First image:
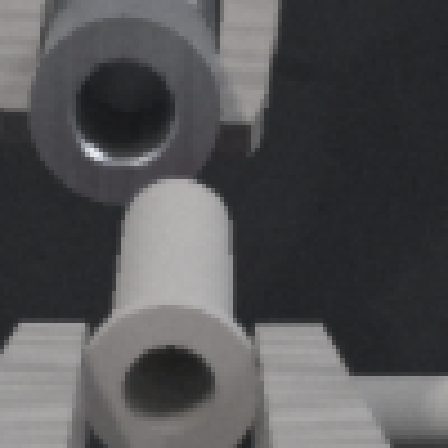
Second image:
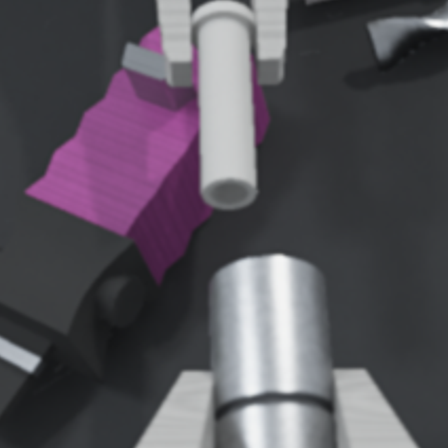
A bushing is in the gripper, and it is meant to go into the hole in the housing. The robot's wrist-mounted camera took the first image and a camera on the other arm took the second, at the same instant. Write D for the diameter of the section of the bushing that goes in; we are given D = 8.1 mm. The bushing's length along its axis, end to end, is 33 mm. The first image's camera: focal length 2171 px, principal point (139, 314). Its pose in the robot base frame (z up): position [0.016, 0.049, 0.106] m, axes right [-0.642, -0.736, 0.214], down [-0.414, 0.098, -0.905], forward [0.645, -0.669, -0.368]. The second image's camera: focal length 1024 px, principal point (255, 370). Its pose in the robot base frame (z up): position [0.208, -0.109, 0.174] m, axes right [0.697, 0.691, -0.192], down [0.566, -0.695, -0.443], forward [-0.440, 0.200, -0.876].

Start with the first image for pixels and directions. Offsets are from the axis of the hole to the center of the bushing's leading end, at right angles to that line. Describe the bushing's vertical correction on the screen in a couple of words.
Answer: Move it up
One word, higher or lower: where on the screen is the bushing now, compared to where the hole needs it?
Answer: lower
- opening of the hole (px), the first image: (124, 112)
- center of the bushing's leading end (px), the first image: (177, 230)
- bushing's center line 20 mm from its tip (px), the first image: (173, 319)
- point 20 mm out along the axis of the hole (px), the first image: (116, 174)
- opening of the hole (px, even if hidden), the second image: (266, 286)
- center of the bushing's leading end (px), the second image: (229, 193)
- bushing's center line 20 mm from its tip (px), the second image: (225, 88)
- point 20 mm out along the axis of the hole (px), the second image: (259, 166)
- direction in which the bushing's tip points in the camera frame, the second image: [0.04, 0.91, -0.42]
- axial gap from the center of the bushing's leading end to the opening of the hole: 1.85 cm
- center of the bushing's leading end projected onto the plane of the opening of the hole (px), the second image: (234, 303)
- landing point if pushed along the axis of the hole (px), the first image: (178, 168)
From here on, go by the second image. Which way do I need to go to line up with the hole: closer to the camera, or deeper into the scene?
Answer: Closer to the camera.
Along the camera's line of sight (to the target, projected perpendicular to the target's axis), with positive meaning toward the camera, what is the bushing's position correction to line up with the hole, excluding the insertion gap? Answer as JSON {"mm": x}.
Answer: {"mm": 4.6}
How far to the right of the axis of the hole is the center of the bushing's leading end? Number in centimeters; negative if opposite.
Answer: -0.47
